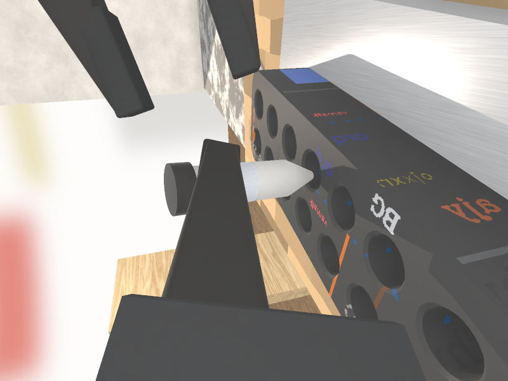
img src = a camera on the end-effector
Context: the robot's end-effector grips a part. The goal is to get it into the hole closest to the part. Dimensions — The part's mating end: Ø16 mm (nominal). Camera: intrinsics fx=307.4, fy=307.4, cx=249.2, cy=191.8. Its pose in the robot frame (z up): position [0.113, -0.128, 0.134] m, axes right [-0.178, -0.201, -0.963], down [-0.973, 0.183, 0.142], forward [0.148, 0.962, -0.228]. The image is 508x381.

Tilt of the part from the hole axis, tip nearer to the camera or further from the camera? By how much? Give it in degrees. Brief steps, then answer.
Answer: If it were straight, the part would be seen about 65° from end-on
It's seen about 51° from end-on
Its rear end leans 65 - 51 = 14° nearer to the camera, so its tip points further from the camera
So: 14° further
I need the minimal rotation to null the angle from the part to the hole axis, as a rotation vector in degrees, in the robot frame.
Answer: [-14, 1, 0]
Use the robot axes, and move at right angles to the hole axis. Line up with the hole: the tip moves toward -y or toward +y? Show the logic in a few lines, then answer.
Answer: Move toward the bottom of the picture ≈ -2.0 mm, along [-0.98, 0.19, 0.00]
Move further from the camera ≈ 2.2 mm, along [0.19, 0.98, 0.00]
y: -2.0 × 0.19 + 2.2 × 0.98 = 1.8 mm
So: +y
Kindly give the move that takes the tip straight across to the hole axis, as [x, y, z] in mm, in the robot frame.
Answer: [2.4, 1.8, 0.0]
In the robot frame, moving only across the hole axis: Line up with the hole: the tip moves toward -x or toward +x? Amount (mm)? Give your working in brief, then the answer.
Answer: Move toward the bottom of the picture ≈ -2.0 mm, along [-0.98, 0.19, 0.00]
Move further from the camera ≈ 2.2 mm, along [0.19, 0.98, 0.00]
x: -2.0 × -0.98 + 2.2 × 0.19 = 2.4 mm
So: 2.4 mm +x
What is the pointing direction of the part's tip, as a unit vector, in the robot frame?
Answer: [0.01, 0.24, -0.97]
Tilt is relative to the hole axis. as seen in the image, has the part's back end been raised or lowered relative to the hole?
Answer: it's been raised.
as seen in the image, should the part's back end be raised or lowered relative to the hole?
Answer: it should be lowered.
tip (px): (310, 175)
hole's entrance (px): (310, 170)
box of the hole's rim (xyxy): [302, 151, 319, 190]
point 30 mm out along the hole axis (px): (247, 179)
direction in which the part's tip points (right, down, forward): [0.88, -0.11, 0.46]
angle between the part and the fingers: 67°
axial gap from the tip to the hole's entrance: 1.2 mm
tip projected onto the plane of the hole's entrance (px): (313, 175)
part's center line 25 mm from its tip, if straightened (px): (258, 182)
